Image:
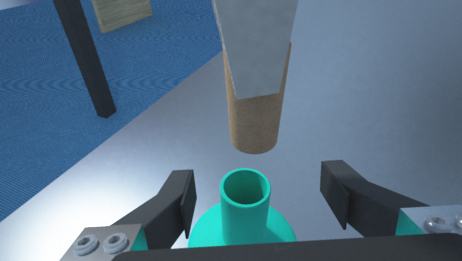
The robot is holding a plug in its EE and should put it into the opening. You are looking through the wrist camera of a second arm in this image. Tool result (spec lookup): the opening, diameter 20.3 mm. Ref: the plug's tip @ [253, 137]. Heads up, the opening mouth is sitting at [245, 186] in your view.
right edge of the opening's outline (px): [267, 187]
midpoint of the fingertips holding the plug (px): [248, 72]
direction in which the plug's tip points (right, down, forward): [0.03, 0.77, 0.64]
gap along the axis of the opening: 29 mm
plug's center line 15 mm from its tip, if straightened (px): [255, 105]
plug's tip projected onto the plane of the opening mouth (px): [250, 185]

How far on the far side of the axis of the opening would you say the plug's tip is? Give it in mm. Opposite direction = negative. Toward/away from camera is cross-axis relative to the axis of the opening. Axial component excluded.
0

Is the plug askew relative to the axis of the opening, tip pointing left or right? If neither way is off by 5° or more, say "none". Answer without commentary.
none

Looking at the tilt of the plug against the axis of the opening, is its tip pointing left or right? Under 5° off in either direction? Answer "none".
none

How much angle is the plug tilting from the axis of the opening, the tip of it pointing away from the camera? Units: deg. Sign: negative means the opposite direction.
2
